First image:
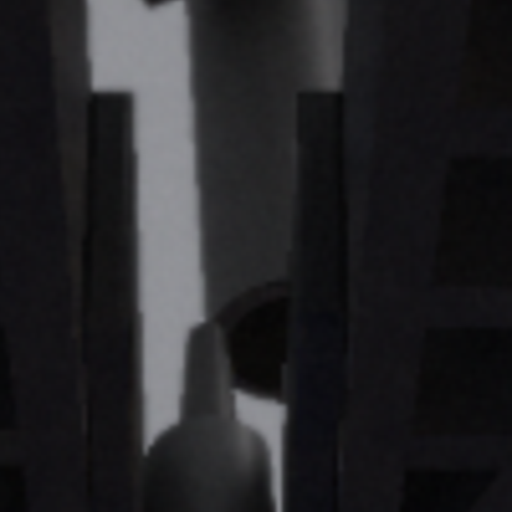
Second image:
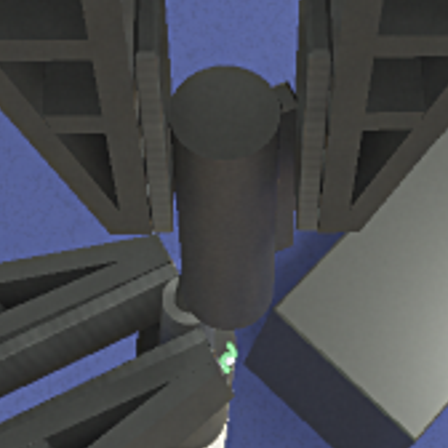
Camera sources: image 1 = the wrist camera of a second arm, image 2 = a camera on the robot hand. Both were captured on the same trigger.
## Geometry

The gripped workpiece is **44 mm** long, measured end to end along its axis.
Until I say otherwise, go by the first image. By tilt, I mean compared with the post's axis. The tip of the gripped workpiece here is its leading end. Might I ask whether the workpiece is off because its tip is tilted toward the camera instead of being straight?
No

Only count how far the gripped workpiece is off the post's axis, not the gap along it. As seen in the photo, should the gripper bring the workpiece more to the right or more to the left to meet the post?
It should bring it more to the left.

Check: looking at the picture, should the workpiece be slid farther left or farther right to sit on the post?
Farther left

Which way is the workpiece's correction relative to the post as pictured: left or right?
Left

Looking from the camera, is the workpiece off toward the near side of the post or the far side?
Far side
